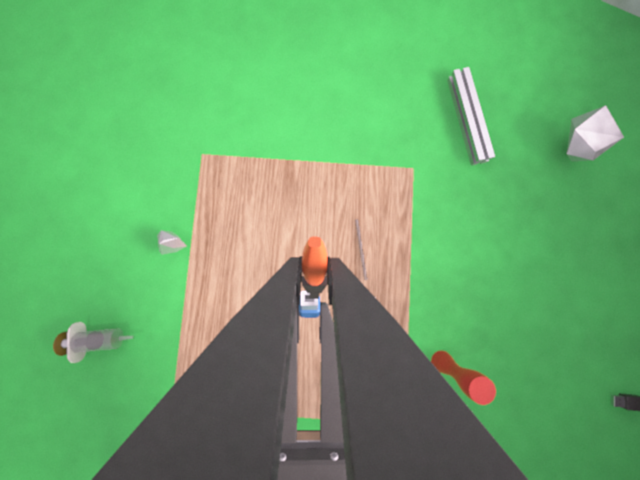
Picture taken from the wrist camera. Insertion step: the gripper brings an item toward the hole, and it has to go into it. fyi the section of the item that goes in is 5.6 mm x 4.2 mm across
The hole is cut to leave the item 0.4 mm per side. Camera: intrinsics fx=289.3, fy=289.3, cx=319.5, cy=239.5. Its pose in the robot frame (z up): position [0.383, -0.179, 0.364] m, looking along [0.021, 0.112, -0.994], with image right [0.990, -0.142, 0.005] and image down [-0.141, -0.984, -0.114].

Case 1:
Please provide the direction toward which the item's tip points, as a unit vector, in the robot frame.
[-0.08, -0.41, -0.91]

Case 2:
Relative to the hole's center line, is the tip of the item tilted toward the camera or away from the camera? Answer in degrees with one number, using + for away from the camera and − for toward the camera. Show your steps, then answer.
If it were straight, the item would be seen about 19° from end-on
It's seen about 20° from end-on
Its back end leans 20 - 19 = 1° away from the camera, so its tip points toward the camera
Answer: -1

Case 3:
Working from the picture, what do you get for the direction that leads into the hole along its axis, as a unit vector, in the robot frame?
[-0.08, -0.39, -0.92]

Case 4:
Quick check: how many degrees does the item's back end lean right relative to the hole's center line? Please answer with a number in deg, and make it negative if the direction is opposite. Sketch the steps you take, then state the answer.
Tip at [314, 295]
50 mm back along its center line: [314, 255]
If it were straight, that would be at [315, 258]
The difference has a component of 0.9 px left
At about 2.28 px/mm, that's 0.9 / 2.28 = 0.4 mm
Its back end leans asin(0.4 / 50) = 0° that way
Answer: 0

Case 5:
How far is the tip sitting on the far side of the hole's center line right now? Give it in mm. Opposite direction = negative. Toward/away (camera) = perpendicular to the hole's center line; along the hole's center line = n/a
-1.9

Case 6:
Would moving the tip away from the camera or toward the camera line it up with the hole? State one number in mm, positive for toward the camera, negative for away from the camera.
-1.9

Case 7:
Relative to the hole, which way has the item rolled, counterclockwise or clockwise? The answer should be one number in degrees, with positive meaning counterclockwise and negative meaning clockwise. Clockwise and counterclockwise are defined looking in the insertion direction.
0

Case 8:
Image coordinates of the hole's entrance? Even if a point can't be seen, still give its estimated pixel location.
[309, 298]

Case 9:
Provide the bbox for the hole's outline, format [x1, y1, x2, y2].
[304, 294, 314, 302]

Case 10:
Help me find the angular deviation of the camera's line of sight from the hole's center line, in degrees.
18

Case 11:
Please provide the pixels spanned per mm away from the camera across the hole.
1.6

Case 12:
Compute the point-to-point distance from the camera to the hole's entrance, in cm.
18.3 cm

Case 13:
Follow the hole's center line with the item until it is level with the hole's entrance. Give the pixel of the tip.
[314, 301]
